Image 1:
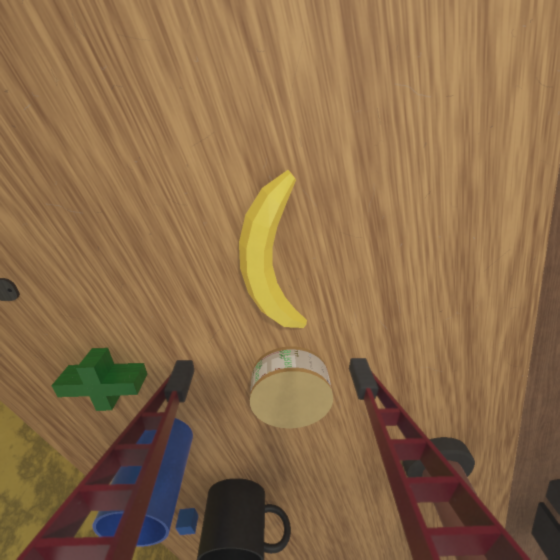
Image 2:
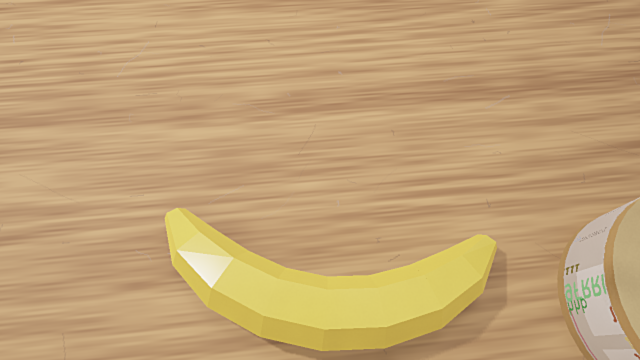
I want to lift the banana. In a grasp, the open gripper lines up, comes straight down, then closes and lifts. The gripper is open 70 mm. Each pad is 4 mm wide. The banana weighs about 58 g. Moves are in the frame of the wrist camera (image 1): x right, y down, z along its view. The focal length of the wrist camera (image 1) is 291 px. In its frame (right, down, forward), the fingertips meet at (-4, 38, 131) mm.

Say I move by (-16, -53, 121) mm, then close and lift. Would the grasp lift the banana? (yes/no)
yes

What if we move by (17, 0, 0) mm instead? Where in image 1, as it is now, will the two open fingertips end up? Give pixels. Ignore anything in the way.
(232, 365) and (386, 363)

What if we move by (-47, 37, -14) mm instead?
(66, 467) and (242, 463)

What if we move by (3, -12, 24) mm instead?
(212, 330) and (343, 328)

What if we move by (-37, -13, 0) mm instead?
(110, 335) and (266, 333)
